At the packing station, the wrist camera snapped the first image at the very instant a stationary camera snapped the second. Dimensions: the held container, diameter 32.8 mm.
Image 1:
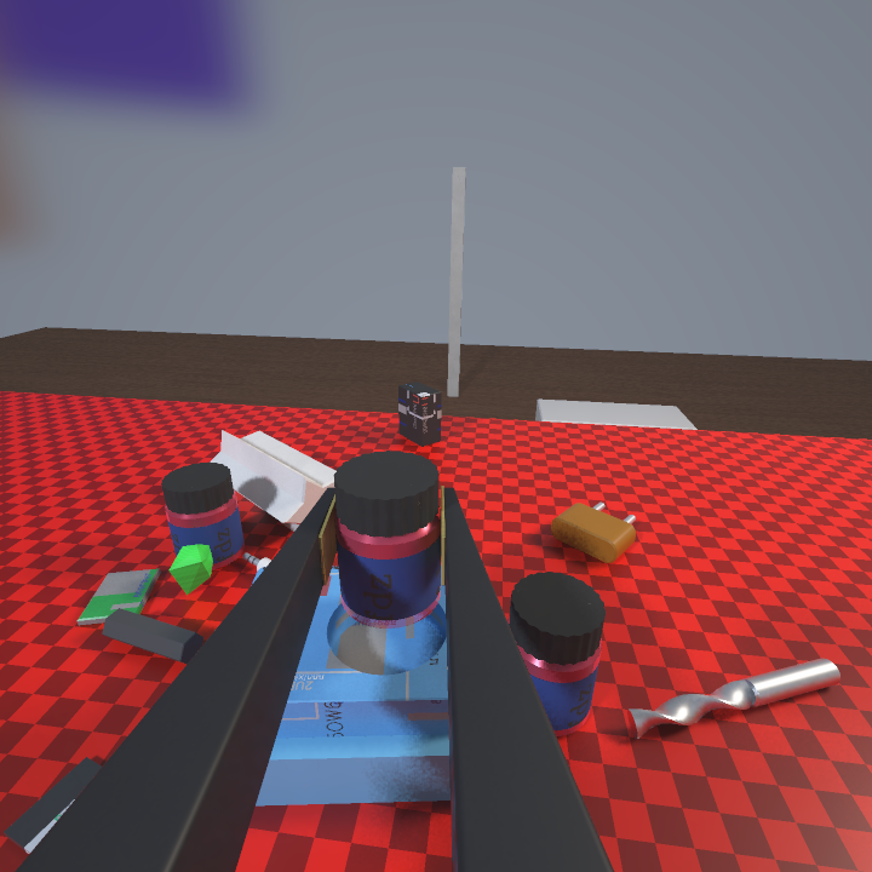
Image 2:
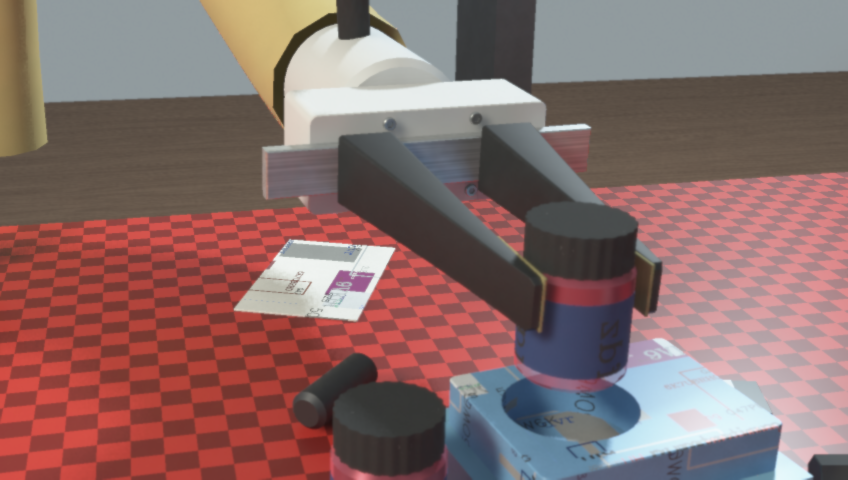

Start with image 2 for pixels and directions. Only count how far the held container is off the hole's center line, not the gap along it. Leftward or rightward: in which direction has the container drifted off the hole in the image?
Leftward
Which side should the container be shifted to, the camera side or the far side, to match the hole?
The far side, 1 mm.
